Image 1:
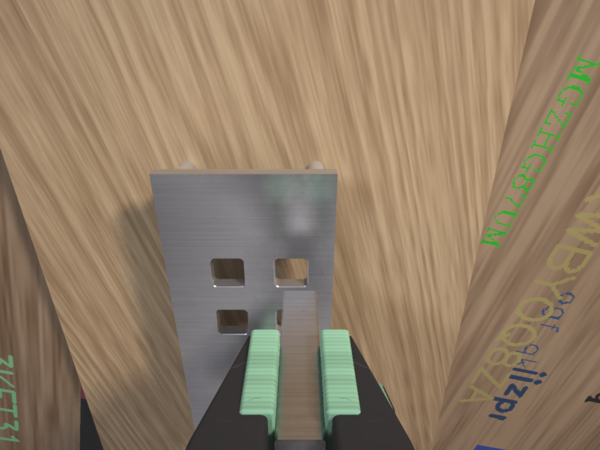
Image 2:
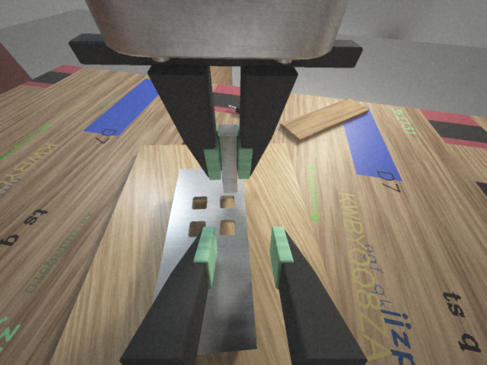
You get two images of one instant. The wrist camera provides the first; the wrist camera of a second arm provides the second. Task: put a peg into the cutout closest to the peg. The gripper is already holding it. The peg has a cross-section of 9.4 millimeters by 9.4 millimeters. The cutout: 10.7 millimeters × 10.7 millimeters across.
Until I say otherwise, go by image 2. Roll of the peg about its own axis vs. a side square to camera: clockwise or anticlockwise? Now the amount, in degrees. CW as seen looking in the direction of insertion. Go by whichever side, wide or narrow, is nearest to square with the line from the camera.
clockwise, 1 degree
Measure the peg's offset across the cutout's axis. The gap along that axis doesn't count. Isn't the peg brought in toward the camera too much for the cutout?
No
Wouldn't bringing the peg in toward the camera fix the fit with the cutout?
Yes
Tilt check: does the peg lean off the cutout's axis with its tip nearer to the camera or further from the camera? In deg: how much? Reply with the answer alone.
nearer, 1 degree
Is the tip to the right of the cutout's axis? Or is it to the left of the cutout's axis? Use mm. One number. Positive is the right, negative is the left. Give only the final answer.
2.9
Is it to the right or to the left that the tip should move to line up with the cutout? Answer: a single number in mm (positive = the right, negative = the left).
-2.9
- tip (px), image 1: (299, 304)
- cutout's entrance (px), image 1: (291, 273)
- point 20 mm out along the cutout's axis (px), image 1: (289, 313)
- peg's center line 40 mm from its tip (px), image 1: (300, 427)
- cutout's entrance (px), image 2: (227, 201)
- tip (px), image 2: (230, 187)
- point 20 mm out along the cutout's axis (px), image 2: (225, 186)
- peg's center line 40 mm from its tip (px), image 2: (228, 140)
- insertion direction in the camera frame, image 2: [-0.03, 0.60, 0.80]
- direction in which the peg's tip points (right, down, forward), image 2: [-0.03, 0.62, 0.79]
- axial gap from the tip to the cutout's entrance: 17.3 mm
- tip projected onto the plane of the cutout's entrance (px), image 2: (230, 200)
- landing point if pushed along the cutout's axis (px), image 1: (299, 270)
